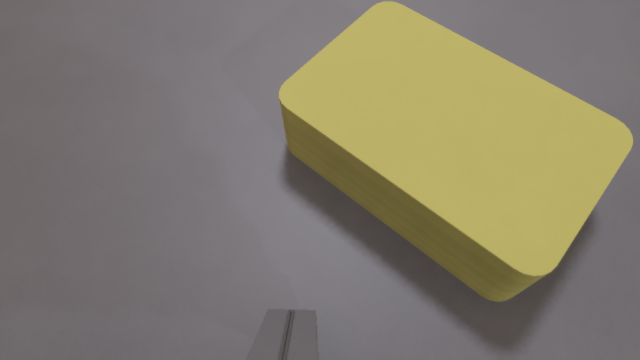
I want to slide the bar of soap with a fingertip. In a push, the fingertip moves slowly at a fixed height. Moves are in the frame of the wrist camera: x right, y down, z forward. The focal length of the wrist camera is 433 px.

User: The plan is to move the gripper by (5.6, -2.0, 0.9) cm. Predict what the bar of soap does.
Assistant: It slides, and turns counterclockwise by about 25° (seen from above).
